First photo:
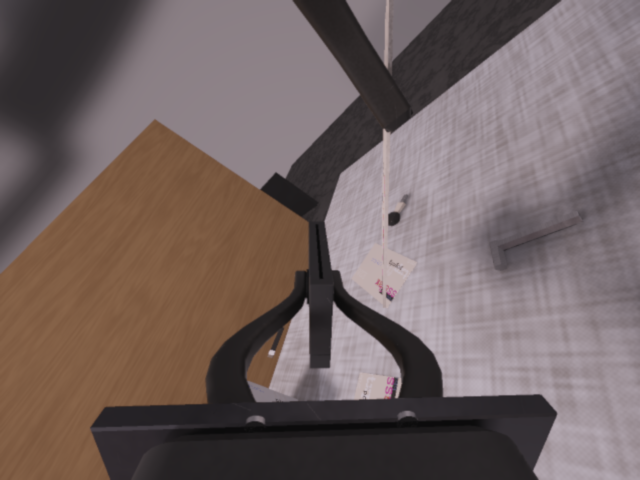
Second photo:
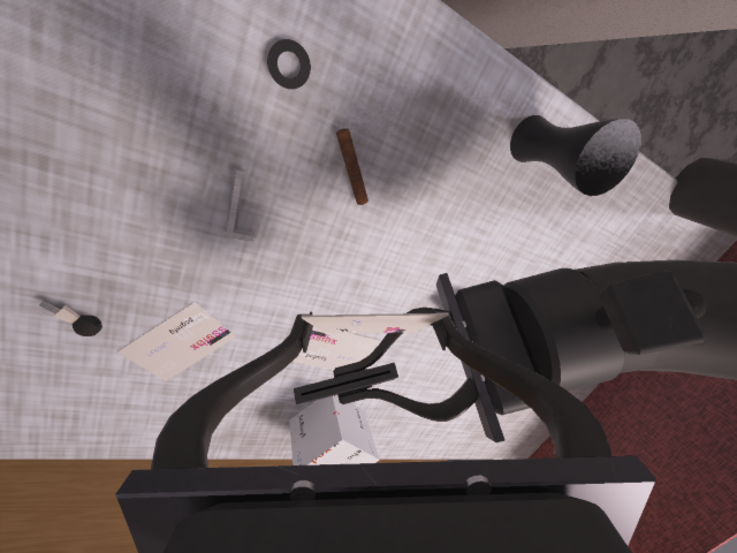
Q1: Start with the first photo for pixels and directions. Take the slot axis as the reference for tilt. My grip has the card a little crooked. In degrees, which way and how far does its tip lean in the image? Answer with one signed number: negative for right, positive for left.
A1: -5°
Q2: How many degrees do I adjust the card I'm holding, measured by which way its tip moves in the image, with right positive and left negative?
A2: -5°
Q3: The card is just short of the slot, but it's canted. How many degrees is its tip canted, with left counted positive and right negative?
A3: -5°
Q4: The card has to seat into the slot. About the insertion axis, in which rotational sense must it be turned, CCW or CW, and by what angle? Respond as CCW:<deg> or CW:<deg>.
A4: CCW:13
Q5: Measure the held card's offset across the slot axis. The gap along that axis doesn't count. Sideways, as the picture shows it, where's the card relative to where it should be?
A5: Too far right
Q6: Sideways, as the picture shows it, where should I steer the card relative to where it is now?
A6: Further left
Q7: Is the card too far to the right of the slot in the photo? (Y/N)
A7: Y
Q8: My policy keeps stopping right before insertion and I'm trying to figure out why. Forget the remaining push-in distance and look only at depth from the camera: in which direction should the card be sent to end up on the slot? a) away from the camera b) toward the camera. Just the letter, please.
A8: a
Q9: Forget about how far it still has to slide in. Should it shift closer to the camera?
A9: No
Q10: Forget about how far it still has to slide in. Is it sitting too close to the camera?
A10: Yes
